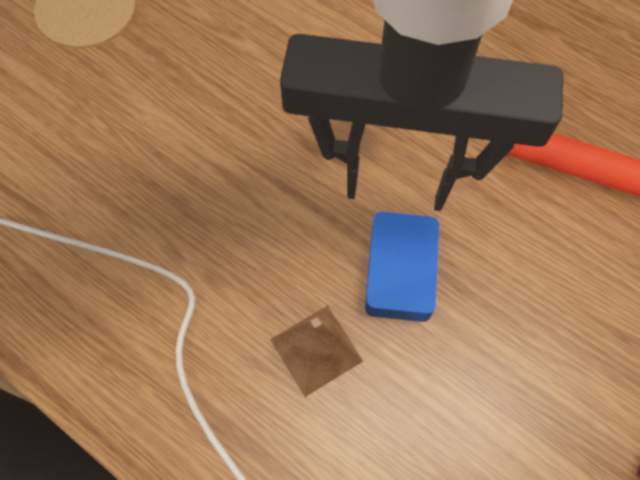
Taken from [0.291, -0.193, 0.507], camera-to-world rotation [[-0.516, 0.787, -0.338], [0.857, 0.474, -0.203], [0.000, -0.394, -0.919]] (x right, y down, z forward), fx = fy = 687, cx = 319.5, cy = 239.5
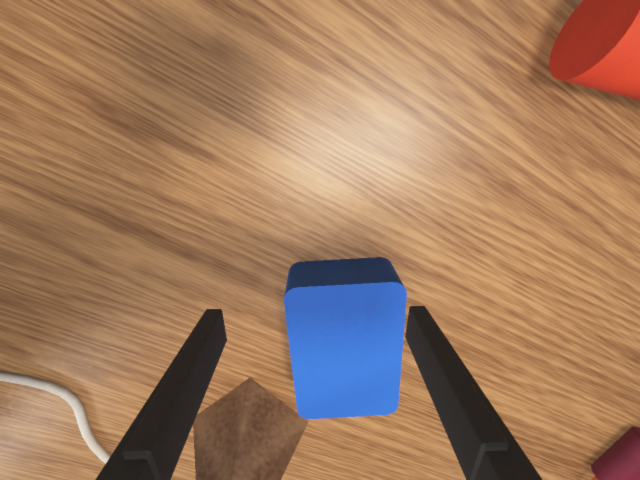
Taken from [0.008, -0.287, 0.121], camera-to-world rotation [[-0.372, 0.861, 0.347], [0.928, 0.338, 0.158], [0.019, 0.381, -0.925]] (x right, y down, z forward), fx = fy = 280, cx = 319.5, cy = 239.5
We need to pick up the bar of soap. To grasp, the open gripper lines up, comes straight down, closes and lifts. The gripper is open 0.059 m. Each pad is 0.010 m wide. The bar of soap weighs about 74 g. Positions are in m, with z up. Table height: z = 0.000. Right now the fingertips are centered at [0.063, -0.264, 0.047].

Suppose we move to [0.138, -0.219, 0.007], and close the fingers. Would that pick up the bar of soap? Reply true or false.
false

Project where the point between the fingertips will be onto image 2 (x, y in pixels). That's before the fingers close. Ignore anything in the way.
[340, 398]

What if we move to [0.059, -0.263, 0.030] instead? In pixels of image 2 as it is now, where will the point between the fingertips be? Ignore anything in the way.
[323, 286]

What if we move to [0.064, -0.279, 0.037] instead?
[276, 292]

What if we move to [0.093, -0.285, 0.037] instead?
[237, 349]

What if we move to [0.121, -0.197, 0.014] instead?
[391, 400]
